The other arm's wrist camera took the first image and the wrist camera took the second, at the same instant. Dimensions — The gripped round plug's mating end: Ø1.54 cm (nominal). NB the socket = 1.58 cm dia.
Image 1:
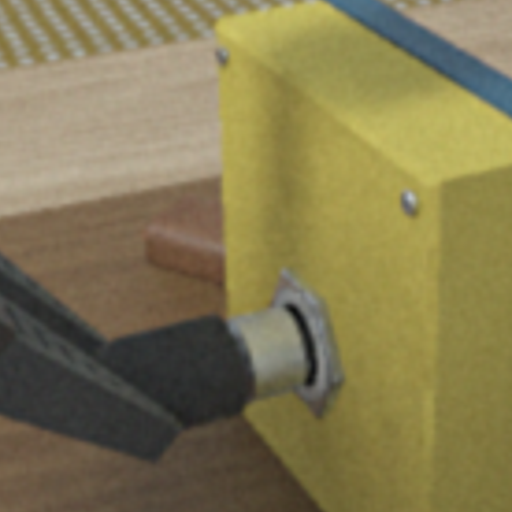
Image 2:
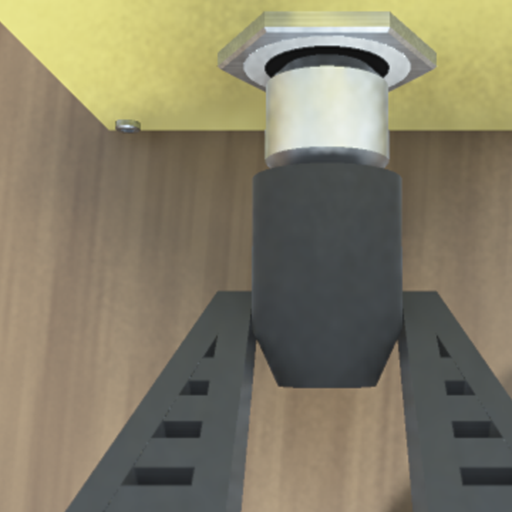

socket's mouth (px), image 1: (298, 345)
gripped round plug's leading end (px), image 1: (298, 345)
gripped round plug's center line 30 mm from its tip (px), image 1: (140, 386)
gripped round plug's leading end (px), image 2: (327, 70)
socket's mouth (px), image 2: (327, 69)
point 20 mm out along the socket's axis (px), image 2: (327, 227)
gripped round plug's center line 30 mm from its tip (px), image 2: (327, 309)
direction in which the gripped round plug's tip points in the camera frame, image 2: [0.00, -1.00, 0.08]
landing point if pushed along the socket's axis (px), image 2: (327, 69)
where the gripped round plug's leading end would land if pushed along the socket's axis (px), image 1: (298, 345)
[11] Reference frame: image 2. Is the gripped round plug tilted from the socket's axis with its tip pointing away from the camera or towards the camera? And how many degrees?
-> 0°
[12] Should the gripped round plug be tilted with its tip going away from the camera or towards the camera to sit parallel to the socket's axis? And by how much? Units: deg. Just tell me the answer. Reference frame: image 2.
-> 0°
